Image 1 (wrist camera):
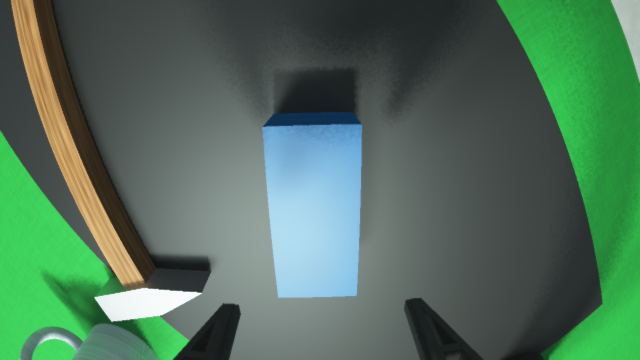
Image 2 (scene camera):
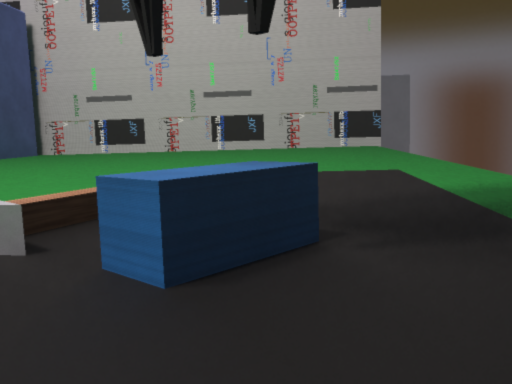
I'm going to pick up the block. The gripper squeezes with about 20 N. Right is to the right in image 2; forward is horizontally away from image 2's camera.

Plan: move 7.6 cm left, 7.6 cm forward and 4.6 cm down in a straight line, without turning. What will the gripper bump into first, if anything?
Nothing
